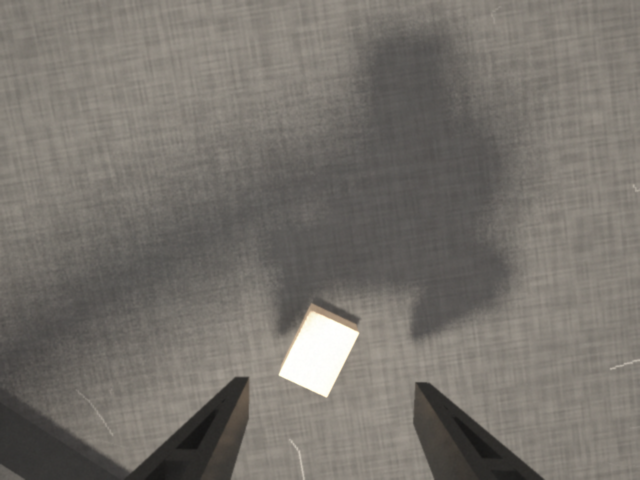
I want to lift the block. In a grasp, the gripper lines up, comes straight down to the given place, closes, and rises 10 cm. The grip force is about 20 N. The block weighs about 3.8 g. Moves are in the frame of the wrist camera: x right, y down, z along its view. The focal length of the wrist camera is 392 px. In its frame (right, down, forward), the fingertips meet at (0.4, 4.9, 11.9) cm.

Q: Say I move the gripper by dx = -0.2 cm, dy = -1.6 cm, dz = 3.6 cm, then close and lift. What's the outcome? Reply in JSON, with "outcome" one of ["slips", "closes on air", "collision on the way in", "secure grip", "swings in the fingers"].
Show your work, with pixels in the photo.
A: Open fingertips: (260, 319) and (386, 323)
Their height above the table: 0.7 cm
Way in: clear.
The fingers overlap it by 0.4 cm from their tips.
Width at the pads: 2.3 cm
Once gripped, the pads press on it about 10° from head-on.
Weight: about 3.8 g
Center of mass: (318, 348), 1.1 cm horizontally from the middle of where it's gripped
The pads can hold that.
Answer: {"outcome": "secure grip"}
